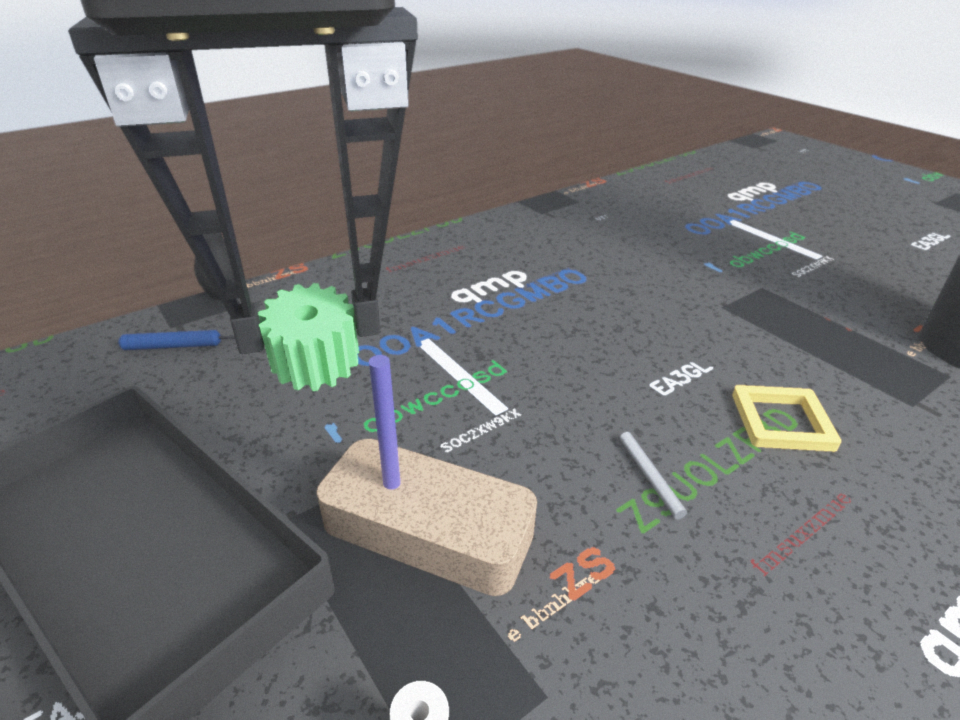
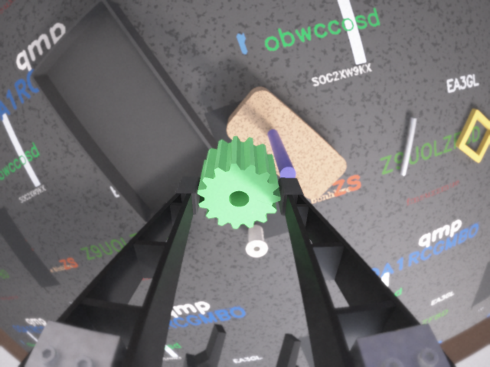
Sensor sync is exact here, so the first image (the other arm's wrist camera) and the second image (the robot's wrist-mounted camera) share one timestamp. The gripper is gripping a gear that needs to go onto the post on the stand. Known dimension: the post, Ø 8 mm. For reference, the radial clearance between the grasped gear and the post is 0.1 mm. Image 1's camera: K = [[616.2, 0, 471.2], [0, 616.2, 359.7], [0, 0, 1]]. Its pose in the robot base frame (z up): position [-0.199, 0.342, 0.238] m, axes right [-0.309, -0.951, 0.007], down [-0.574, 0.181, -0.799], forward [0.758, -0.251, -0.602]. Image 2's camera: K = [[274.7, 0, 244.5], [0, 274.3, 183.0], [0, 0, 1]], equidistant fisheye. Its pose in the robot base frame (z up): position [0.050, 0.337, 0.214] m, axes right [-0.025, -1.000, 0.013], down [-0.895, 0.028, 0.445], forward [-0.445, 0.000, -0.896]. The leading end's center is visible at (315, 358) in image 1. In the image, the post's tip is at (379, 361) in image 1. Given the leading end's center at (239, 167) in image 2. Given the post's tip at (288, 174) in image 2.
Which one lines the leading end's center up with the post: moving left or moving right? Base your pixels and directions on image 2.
Right
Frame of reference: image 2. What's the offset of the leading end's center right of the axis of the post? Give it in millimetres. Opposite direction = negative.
-22.3
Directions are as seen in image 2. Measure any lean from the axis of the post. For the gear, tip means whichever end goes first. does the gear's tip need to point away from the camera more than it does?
yes
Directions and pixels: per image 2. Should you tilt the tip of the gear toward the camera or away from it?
away
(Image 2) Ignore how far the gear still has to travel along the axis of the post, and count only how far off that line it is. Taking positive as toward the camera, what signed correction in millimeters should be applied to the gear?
-9.4 mm
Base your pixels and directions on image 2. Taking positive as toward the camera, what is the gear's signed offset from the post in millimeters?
+9.4 mm
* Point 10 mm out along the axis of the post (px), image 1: (376, 340)
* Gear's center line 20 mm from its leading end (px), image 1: (307, 319)
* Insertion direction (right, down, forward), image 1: [-0.01, 0.80, 0.60]
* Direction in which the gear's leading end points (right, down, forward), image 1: [-0.05, 0.70, 0.72]
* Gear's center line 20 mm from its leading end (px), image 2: (239, 193)
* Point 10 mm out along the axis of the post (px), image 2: (291, 183)
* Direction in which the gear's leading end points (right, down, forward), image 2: [-0.01, -0.58, 0.81]
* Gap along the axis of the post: 2.8 mm
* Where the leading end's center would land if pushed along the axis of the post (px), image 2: (239, 165)
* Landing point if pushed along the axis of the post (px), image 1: (316, 364)
